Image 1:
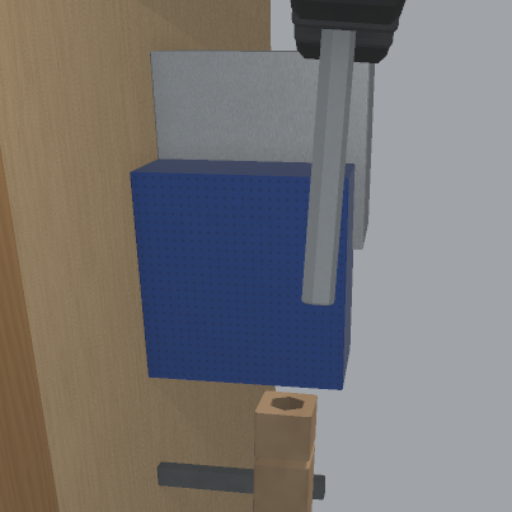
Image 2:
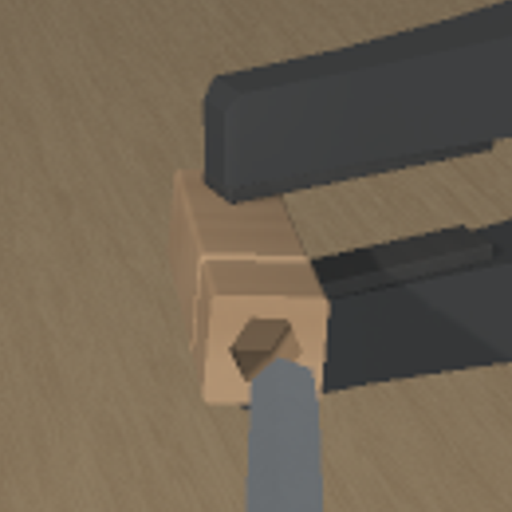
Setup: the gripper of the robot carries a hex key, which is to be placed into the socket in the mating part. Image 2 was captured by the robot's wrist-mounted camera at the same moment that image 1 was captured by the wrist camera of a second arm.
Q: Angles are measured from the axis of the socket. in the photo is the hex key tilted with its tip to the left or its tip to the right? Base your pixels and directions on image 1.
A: left
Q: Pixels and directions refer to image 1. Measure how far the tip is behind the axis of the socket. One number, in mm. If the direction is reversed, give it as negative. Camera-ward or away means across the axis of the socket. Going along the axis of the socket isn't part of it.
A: 0.7
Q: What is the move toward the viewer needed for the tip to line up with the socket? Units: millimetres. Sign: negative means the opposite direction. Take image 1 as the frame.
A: 0.7
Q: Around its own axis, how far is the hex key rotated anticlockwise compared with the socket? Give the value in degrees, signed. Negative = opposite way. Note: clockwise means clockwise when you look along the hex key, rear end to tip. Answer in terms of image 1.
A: -14
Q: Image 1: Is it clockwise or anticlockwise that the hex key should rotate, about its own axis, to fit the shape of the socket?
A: anticlockwise
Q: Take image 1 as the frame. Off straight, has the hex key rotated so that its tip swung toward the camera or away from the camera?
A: Toward the camera
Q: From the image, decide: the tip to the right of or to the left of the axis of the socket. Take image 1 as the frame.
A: right
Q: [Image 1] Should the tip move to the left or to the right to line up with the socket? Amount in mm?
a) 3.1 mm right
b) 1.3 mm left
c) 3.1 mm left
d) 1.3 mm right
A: c
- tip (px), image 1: (317, 303)
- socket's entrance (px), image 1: (287, 403)
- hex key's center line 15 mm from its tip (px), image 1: (328, 171)
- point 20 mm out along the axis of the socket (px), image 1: (293, 236)
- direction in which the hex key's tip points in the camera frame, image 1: [-0.07, 0.99, 0.13]
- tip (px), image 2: (285, 390)
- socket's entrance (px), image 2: (266, 350)
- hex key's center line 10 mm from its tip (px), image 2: (285, 476)
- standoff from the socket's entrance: 12.2 mm
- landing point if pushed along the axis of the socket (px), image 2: (253, 300)
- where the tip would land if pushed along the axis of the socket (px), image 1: (313, 402)
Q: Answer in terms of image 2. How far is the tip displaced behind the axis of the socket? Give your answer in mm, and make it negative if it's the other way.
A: -3.2
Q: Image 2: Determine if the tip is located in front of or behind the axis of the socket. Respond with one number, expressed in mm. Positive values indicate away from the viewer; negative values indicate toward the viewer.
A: -3.2
